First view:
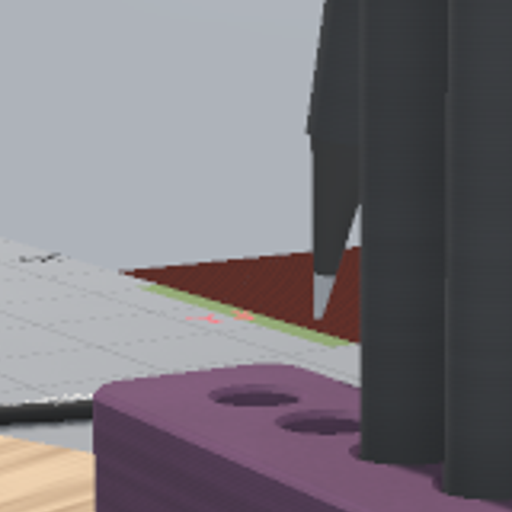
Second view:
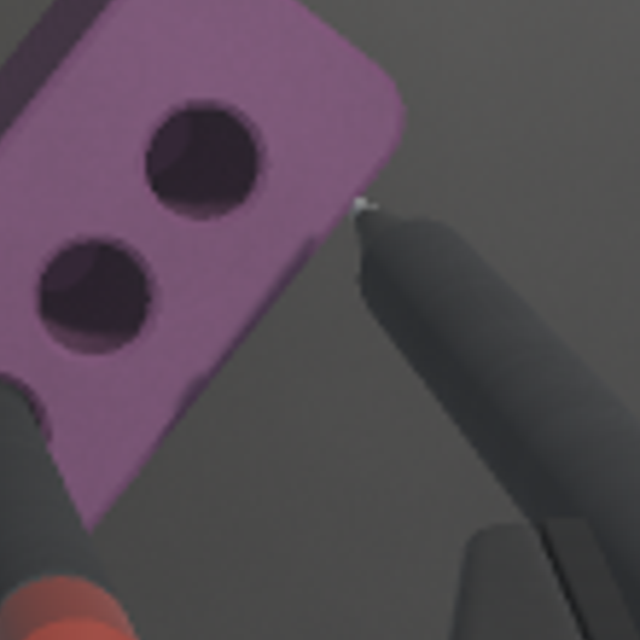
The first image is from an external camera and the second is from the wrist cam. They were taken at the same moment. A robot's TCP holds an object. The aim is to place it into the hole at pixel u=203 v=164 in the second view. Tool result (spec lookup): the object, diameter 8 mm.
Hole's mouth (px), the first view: (258, 395)
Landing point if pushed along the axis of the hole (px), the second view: (339, 195)
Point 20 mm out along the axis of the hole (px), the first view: (256, 194)
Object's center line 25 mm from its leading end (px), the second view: (441, 303)

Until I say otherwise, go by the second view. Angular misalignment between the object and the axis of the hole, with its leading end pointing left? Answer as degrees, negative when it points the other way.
1
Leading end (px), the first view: (318, 318)

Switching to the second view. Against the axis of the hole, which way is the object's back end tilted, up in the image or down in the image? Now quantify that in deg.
9° down
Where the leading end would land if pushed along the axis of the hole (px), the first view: (318, 375)
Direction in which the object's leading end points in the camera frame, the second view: [-0.02, -0.18, 0.98]
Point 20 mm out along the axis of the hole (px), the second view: (248, 190)
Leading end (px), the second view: (356, 204)

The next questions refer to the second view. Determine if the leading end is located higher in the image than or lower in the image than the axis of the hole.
Lower

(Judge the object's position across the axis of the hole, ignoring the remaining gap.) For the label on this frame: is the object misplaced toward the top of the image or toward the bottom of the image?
Bottom

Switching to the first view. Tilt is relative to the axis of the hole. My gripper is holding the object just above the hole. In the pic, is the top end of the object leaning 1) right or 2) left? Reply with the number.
1

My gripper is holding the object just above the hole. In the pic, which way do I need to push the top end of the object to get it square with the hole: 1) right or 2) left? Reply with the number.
2
